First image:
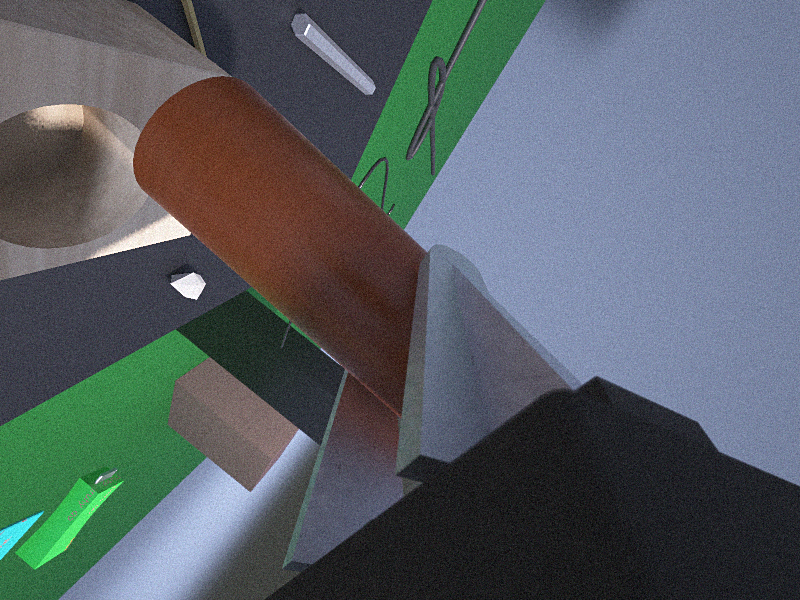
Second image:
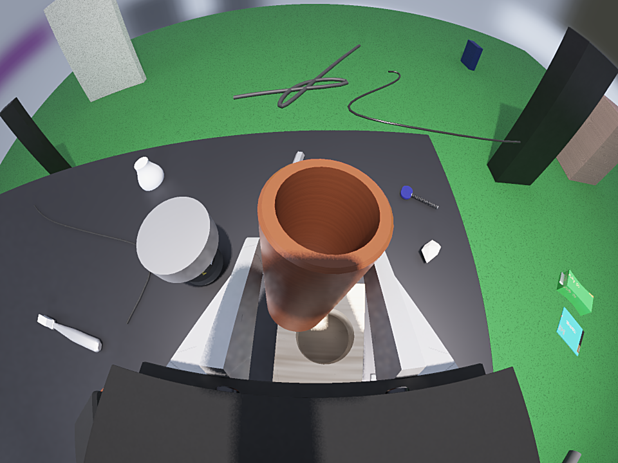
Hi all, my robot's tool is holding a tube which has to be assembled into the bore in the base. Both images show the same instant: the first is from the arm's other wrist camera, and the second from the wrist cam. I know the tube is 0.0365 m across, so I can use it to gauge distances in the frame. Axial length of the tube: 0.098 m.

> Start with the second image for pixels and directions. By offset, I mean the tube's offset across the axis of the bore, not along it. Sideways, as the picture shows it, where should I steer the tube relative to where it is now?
Further right
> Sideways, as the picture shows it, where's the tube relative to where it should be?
Too far left
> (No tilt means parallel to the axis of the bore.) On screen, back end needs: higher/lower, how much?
Lower, 3°
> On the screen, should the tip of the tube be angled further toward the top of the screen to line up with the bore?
Yes
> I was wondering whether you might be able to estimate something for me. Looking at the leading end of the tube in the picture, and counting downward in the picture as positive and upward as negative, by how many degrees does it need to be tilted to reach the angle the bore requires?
-3°
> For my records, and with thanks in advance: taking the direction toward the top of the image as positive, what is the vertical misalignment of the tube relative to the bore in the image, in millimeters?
+19.7 mm
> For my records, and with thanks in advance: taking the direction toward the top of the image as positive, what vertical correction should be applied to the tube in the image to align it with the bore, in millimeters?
-19.7 mm
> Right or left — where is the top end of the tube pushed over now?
It is pushed over to the right.
